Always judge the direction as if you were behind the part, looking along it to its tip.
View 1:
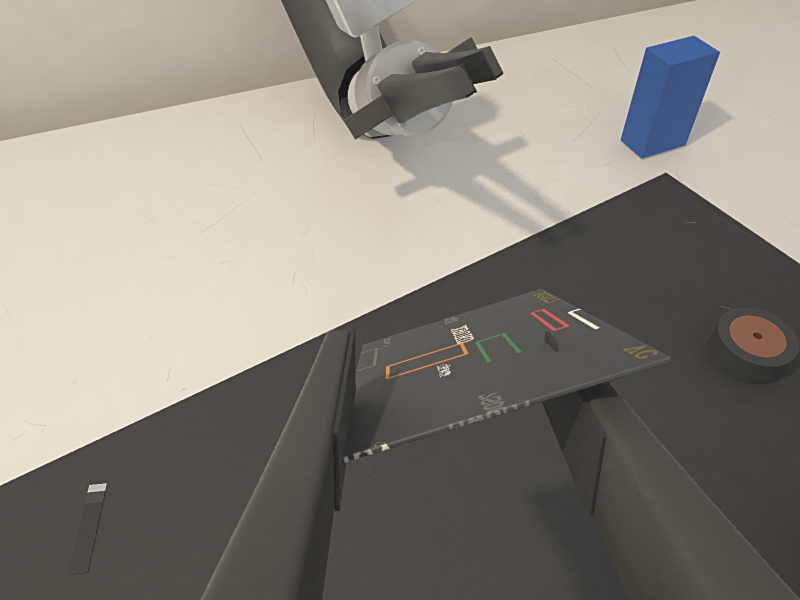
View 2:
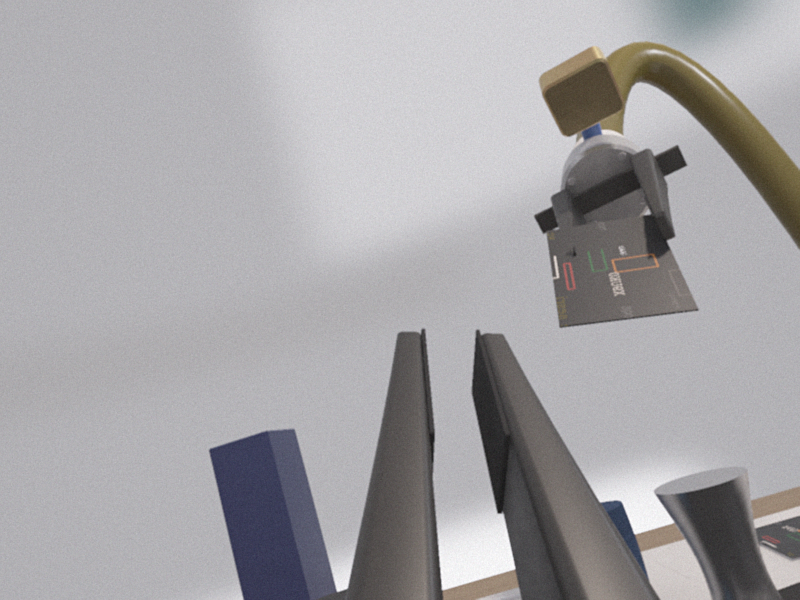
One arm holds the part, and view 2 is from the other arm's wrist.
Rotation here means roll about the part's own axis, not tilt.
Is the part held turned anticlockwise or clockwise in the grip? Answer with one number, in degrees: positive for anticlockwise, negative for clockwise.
19
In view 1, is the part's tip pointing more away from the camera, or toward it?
away
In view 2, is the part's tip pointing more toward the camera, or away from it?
toward
